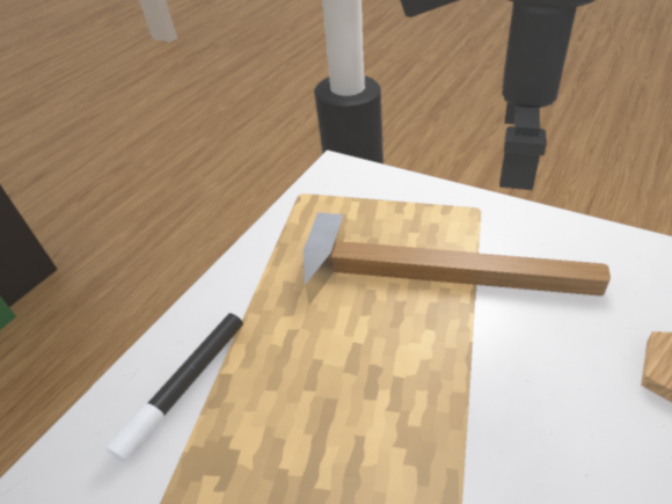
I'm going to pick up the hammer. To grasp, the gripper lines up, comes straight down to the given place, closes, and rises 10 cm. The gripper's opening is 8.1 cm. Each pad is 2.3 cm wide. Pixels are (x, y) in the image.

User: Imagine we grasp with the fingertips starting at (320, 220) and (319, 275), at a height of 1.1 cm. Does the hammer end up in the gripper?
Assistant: No
